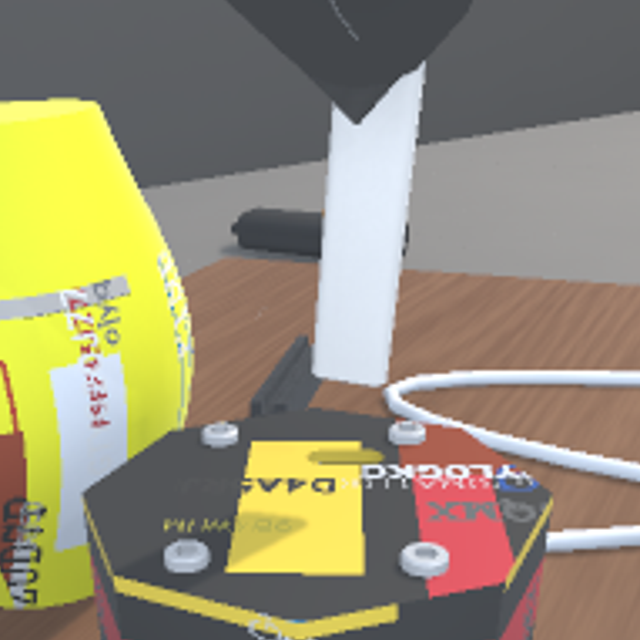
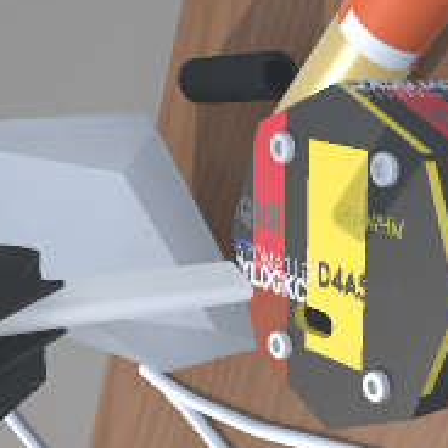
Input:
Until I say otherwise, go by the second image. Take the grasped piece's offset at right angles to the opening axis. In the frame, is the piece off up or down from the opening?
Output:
up
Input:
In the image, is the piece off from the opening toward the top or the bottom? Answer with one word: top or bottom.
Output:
top
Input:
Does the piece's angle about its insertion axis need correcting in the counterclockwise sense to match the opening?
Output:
Yes.
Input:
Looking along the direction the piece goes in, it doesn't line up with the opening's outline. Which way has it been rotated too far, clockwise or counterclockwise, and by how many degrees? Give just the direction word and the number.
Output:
clockwise 18
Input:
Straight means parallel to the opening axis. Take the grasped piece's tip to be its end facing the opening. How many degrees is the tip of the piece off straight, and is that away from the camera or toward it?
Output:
4°, toward the camera
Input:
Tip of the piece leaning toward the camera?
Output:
Yes
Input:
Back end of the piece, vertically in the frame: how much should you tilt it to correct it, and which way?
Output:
2°, down
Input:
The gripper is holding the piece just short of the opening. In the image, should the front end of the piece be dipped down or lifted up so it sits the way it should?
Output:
up
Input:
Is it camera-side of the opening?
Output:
Yes.
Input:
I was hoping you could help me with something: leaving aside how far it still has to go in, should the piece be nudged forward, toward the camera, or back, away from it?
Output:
back
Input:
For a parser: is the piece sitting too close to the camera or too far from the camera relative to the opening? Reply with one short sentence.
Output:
It is too close to the camera.
